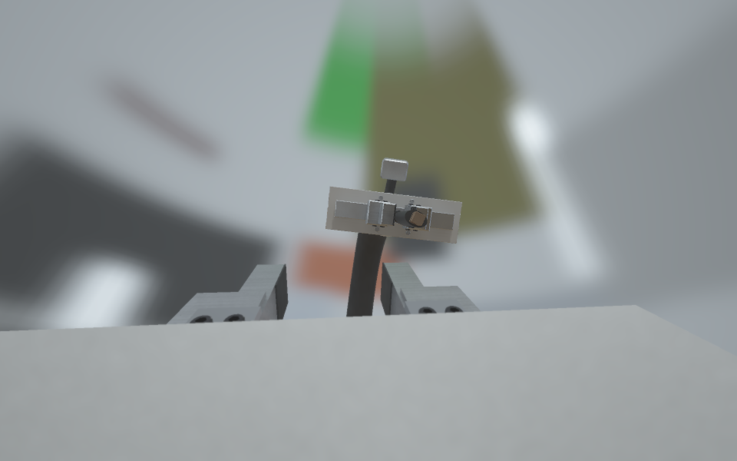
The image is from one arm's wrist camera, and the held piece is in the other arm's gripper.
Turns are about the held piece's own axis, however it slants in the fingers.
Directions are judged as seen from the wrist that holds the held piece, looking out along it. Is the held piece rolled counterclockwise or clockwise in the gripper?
Counterclockwise
